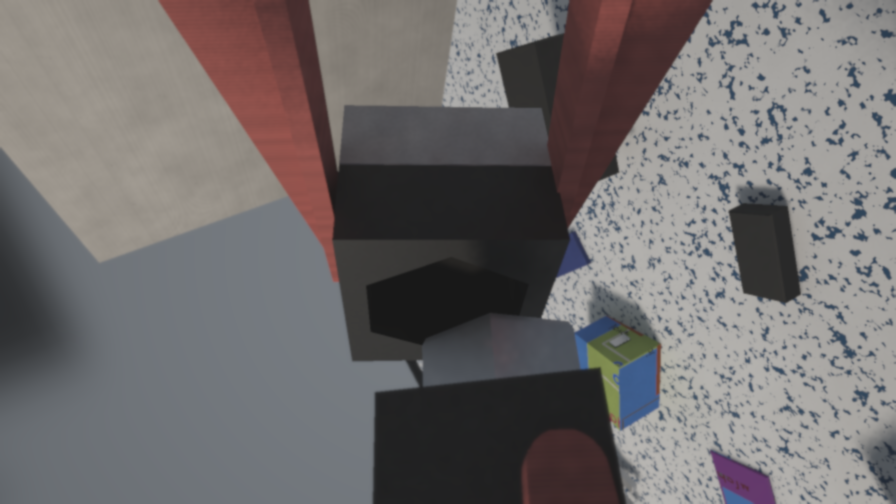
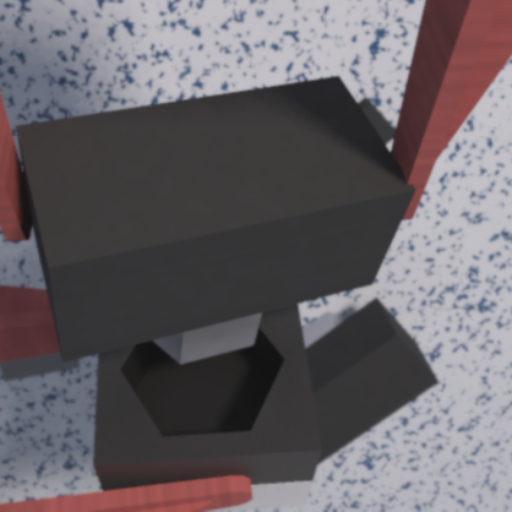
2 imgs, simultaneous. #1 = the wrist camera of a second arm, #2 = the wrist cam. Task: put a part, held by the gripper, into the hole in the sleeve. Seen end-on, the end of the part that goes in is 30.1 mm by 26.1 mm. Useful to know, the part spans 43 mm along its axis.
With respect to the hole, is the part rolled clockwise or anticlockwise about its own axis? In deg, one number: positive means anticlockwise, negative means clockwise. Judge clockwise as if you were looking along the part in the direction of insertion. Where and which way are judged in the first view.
+15

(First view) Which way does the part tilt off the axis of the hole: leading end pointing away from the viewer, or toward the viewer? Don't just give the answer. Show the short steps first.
If it were straight, the part would be seen about 63° from end-on
It's seen about 68° from end-on
Its rear end leans 68 - 63 = 5° away from the viewer, so its leading end points toward the viewer
Final answer: Toward
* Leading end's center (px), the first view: [501, 344]
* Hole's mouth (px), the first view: [445, 309]
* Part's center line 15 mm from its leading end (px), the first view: [509, 428]
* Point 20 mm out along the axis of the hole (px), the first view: [451, 410]
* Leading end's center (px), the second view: [196, 303]
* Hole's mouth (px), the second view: [202, 364]
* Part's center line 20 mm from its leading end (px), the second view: [203, 243]
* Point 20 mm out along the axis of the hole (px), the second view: [200, 313]
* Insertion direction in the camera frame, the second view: [0.00, 0.64, 0.77]
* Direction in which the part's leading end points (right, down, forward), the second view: [-0.10, 0.65, 0.76]
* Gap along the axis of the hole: 8.1 mm
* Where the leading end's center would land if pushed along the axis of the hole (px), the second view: [197, 323]
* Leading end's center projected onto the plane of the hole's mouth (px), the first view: [496, 306]
